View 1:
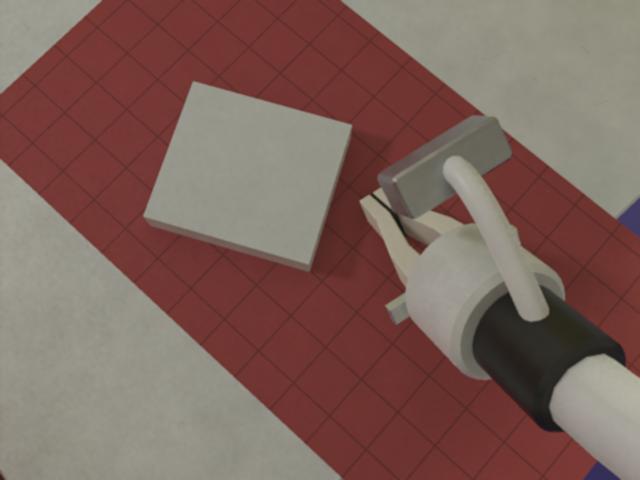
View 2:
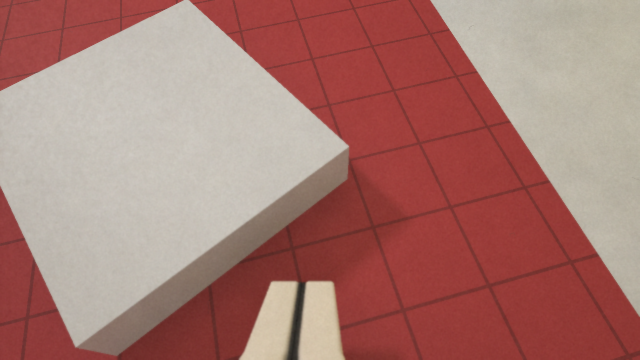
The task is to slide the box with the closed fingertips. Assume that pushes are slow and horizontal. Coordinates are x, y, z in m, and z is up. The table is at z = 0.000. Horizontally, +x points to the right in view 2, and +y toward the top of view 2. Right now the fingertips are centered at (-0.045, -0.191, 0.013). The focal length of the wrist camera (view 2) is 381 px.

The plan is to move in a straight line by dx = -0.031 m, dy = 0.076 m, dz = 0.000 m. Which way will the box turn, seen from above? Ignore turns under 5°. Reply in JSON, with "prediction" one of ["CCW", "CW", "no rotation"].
{"prediction": "CCW"}
